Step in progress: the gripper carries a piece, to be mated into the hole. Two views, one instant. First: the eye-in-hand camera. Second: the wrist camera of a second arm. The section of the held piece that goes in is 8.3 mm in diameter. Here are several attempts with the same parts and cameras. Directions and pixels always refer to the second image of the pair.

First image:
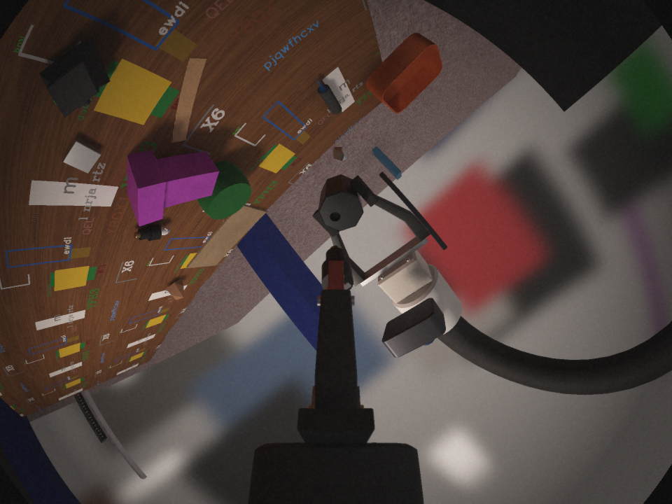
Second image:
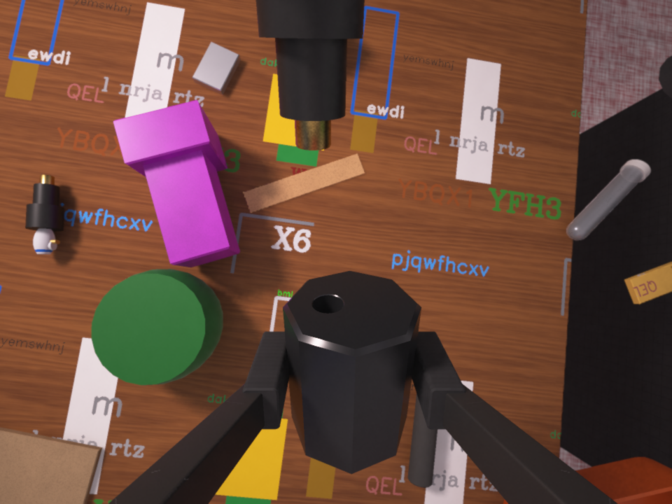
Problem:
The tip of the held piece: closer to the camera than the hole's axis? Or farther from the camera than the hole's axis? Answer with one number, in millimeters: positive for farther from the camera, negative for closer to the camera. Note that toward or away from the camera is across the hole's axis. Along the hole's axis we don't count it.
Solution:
-3.1
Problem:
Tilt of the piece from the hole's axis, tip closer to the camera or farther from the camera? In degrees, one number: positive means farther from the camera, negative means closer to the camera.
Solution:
3
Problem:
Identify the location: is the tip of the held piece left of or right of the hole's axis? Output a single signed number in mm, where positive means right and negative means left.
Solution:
-3.1
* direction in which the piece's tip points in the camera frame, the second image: [-0.01, 0.86, 0.52]

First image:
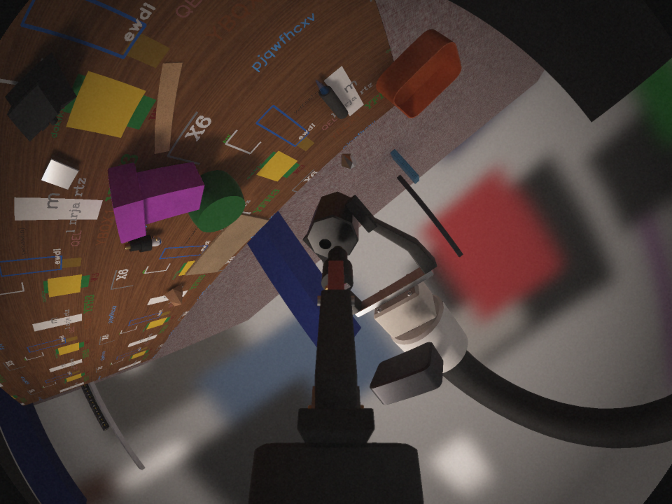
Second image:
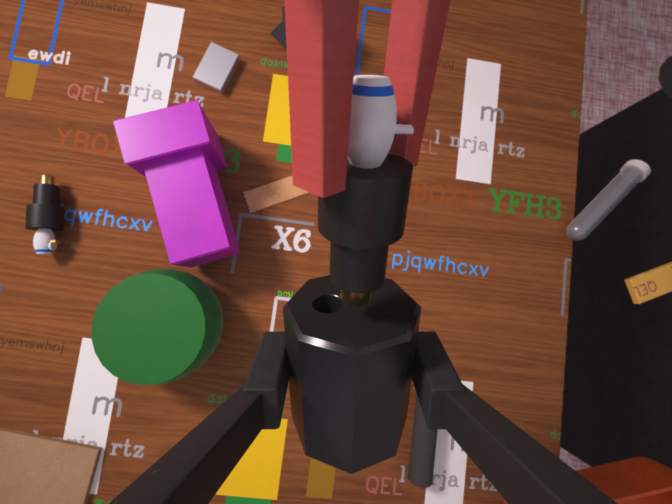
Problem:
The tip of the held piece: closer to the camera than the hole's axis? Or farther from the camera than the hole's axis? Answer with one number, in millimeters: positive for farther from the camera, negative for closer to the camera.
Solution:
-7.1
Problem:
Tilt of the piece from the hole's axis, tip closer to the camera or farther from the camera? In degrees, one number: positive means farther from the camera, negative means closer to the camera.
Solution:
4
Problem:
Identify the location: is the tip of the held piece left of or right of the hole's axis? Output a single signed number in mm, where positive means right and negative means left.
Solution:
7.9
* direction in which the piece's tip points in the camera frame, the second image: [-0.03, 0.85, 0.52]

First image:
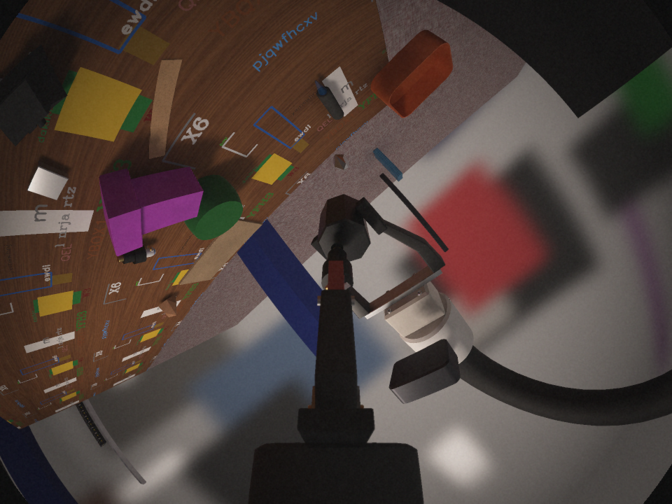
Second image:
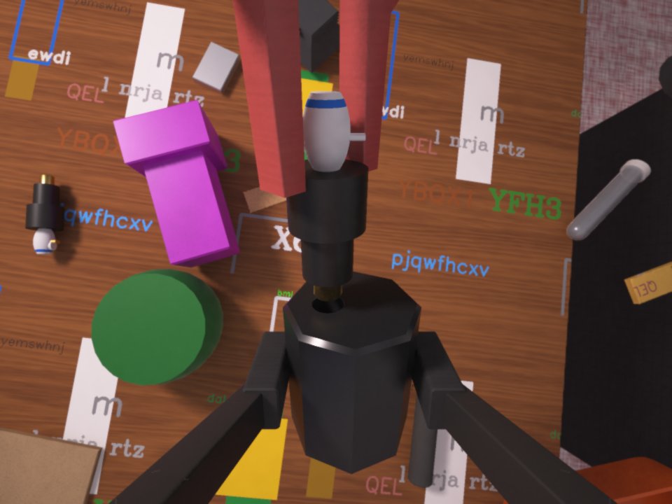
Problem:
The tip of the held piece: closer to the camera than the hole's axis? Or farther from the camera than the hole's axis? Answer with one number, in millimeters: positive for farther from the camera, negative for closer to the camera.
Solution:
0.0
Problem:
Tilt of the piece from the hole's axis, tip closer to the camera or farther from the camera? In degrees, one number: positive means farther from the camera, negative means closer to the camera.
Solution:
0
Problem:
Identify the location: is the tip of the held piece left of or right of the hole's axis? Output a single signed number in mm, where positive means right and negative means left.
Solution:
0.0
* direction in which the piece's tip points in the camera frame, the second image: [0.00, 0.89, 0.46]
